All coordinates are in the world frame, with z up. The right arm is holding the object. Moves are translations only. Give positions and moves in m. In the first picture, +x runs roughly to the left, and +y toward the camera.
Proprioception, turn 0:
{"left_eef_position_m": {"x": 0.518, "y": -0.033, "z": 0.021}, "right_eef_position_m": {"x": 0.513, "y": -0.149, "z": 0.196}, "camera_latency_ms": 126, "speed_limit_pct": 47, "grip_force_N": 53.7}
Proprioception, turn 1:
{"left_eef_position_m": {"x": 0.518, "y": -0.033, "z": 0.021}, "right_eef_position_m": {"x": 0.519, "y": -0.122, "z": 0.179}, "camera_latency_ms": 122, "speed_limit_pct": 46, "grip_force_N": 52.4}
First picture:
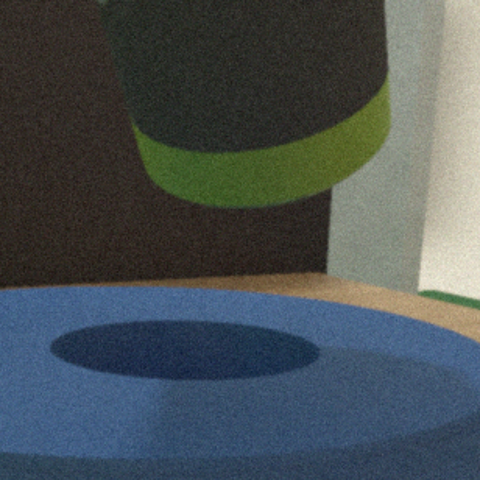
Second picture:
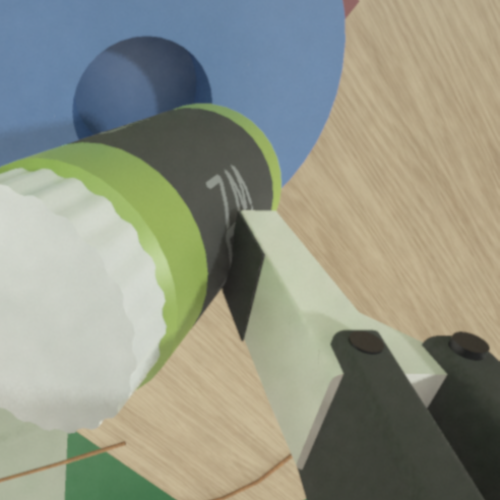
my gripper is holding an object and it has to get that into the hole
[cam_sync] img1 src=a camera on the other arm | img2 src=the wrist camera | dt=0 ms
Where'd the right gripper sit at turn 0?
{"x": 0.513, "y": -0.149, "z": 0.196}
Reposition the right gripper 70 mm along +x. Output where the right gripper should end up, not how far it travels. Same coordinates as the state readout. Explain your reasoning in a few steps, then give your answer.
Now at {"x": 0.519, "y": -0.122, "z": 0.179}
Move by {"x": 0.070, "y": 0.000, "z": 0.000}
x: 0.519 + 0.070 = 0.589
y: -0.122 + 0.000 = -0.122
z: 0.179 + 0.000 = 0.179
Final answer: {"x": 0.589, "y": -0.122, "z": 0.179}
